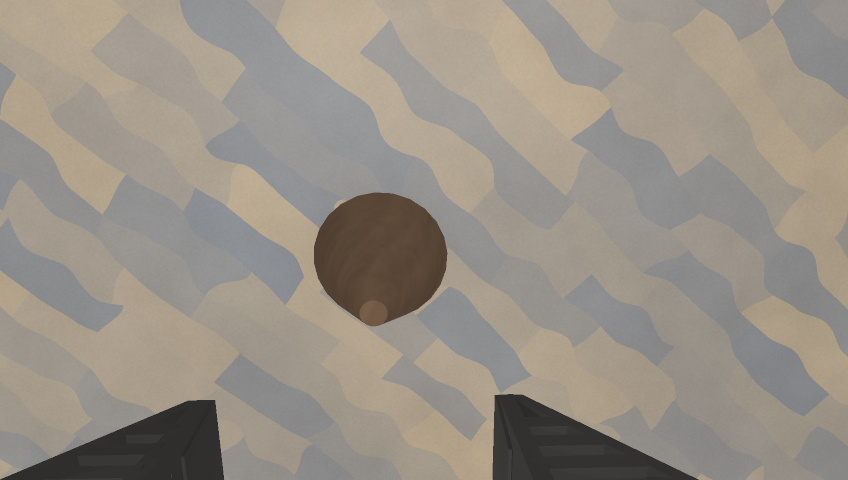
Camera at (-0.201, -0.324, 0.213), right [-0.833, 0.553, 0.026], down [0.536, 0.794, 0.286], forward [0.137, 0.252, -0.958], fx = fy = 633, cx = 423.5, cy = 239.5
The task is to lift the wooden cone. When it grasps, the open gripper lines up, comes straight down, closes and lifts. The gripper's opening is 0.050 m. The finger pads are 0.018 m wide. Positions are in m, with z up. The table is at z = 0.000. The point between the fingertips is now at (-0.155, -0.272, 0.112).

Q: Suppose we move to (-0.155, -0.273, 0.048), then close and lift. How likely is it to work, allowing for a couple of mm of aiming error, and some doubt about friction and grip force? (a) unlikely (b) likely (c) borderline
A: c

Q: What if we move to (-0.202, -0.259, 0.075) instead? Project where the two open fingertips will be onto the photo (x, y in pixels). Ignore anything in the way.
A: (459, 289) and (671, 286)

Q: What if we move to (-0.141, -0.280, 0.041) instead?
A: (230, 302) and (403, 299)
